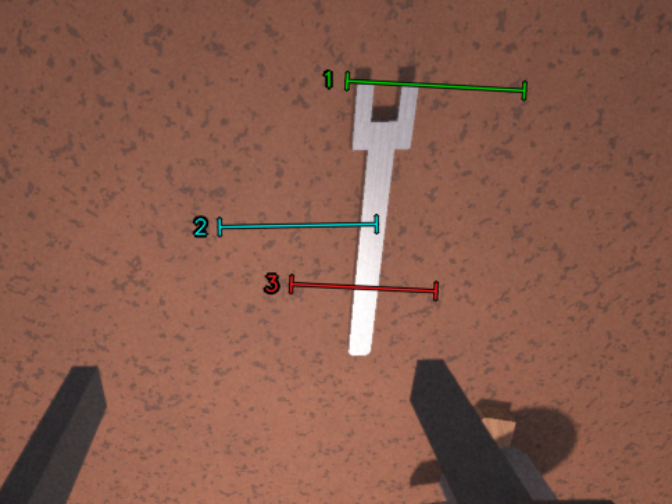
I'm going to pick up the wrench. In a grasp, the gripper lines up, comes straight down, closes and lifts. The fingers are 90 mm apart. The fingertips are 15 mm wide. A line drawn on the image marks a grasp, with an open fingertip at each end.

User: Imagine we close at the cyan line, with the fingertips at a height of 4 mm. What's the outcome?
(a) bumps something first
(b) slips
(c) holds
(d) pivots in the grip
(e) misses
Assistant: a
